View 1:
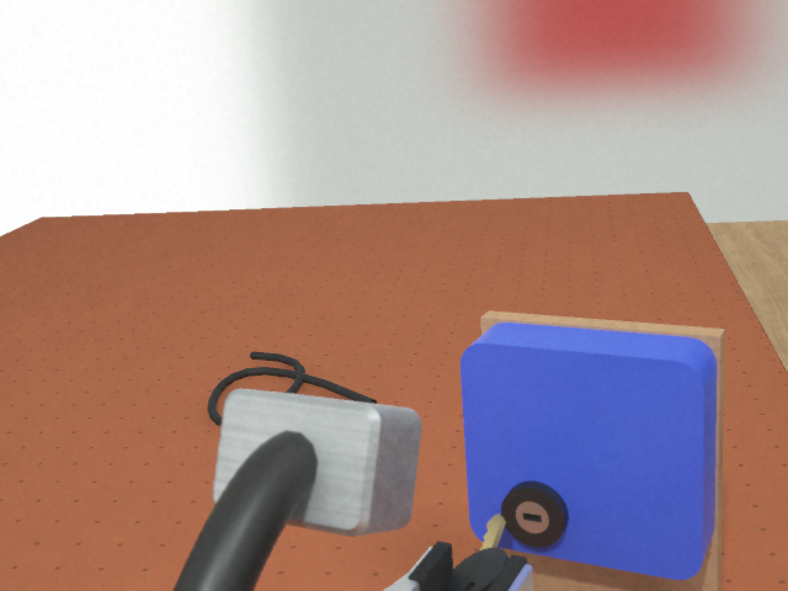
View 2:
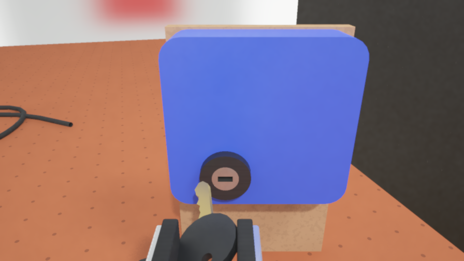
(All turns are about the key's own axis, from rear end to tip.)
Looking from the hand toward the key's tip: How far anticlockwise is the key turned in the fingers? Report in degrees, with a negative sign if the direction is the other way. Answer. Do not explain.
+26
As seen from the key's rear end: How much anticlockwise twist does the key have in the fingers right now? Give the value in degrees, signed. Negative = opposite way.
+26
